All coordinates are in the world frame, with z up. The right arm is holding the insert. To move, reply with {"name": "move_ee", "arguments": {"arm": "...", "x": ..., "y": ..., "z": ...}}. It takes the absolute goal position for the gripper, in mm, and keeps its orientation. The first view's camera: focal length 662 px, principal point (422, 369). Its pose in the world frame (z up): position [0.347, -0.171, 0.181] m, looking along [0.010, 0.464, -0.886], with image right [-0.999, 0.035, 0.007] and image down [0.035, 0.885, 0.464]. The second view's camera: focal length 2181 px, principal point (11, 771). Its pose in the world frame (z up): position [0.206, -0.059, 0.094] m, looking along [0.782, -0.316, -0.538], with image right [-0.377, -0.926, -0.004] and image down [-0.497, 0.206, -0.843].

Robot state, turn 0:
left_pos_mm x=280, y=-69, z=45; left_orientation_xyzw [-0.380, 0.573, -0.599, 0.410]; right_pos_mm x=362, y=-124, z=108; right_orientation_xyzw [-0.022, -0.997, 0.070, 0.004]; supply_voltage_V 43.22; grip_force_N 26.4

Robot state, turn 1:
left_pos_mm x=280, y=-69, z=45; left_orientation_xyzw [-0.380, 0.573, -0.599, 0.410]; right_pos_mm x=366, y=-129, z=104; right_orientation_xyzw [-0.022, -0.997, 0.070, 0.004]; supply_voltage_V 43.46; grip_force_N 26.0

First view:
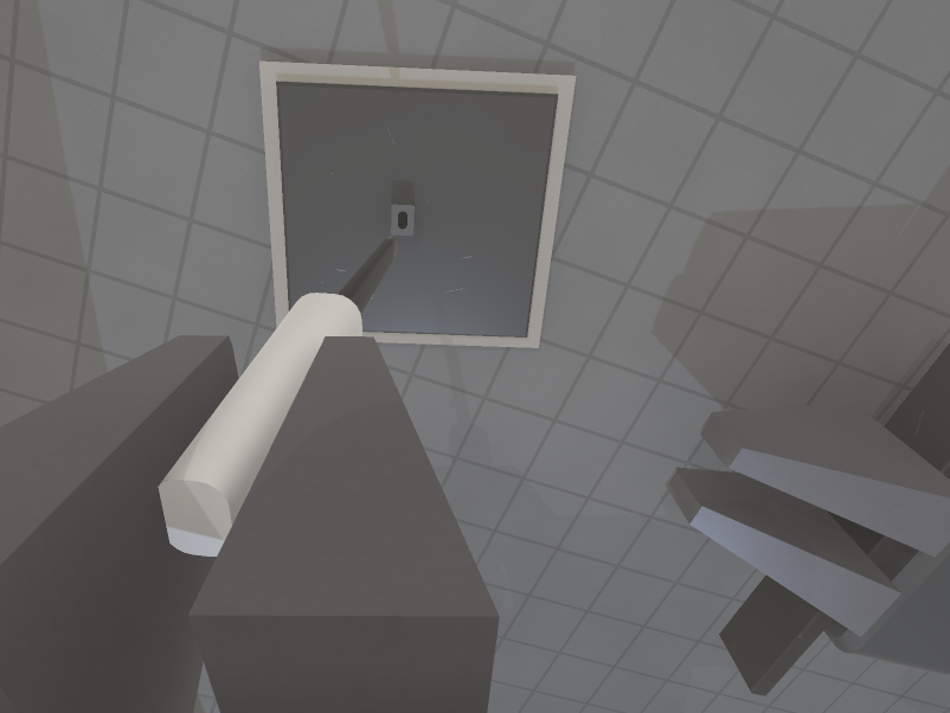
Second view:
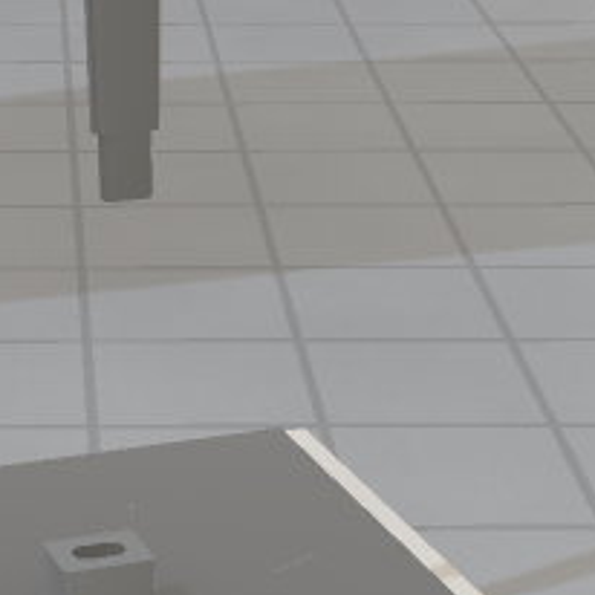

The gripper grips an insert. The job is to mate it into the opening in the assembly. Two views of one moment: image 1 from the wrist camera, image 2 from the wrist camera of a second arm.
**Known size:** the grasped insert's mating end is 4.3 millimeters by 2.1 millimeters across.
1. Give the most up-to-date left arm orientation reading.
[-0.380, 0.573, -0.599, 0.410]
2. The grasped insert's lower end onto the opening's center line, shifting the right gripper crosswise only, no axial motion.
{"name": "move_ee", "arguments": {"arm": "right", "x": 365, "y": -127, "z": 104}}
